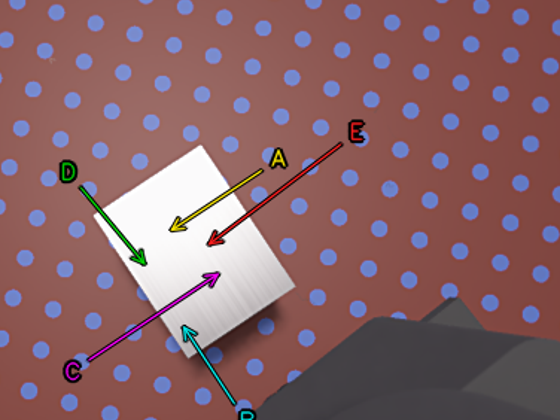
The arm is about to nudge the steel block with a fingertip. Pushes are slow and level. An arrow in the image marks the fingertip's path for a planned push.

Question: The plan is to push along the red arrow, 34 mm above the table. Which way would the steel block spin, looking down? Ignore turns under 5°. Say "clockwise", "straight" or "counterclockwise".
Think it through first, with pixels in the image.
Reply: The push goes from (340, 144) to (209, 243).
In the image, it goes mostly left.
The center of mass is at (194, 256).
The push's line passes through the center of mass.
Pushing left, through the center of mass, slides it with almost no turn.
Answer: straight
